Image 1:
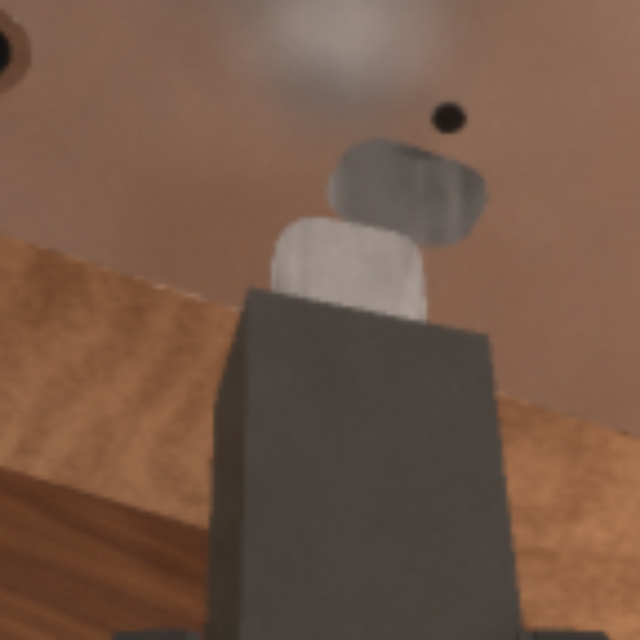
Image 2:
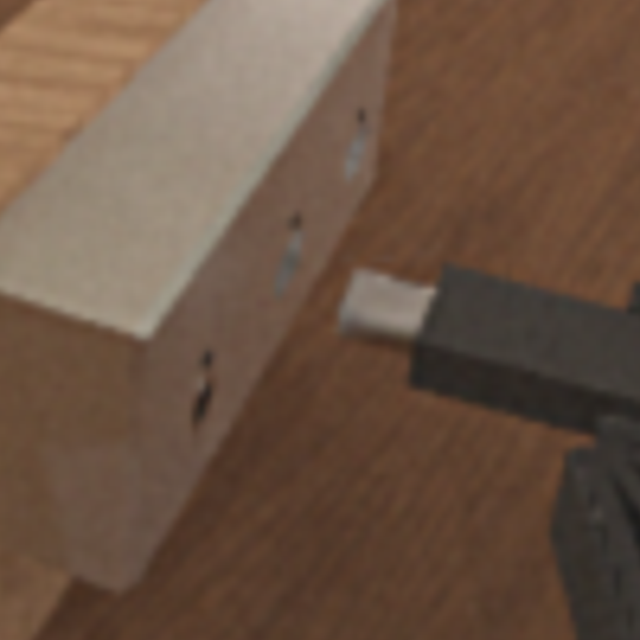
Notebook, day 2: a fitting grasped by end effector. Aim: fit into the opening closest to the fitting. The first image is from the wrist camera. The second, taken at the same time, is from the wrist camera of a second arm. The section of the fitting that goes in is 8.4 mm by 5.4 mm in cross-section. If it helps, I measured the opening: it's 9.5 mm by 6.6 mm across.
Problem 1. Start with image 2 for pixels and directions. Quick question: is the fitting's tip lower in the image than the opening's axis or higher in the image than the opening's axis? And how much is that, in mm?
lower, 2.5 mm
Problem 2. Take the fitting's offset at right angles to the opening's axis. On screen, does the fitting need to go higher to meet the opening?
Yes
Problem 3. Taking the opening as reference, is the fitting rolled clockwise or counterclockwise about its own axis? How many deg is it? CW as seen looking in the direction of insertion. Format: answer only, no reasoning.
counterclockwise, 8 degrees
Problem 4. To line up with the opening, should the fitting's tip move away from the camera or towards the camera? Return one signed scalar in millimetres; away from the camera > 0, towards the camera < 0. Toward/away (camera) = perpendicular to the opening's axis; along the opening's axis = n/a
3.5
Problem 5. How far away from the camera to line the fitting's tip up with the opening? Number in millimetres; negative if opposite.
3.5
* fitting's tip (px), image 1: [346, 260]
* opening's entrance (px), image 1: [407, 193]
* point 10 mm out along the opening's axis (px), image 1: [415, 297]
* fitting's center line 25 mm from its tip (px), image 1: [357, 581]
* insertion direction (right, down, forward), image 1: [0.02, -0.51, 0.86]
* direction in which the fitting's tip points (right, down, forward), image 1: [0.02, -0.51, 0.86]
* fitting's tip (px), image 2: [348, 302]
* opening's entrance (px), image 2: [289, 263]
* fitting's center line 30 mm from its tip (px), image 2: [599, 370]
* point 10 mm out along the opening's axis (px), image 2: [368, 285]
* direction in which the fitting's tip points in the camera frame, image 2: [-0.92, -0.23, 0.31]
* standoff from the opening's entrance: 8.8 mm
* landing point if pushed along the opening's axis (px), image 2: [277, 282]
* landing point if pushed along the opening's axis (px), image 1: [342, 170]
